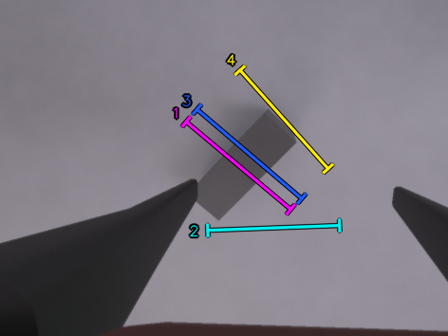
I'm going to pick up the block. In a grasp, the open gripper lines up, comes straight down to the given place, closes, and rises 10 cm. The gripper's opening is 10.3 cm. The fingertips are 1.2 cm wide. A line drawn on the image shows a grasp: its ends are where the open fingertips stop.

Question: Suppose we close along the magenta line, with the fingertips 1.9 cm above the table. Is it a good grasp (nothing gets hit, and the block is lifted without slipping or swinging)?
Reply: Yes.
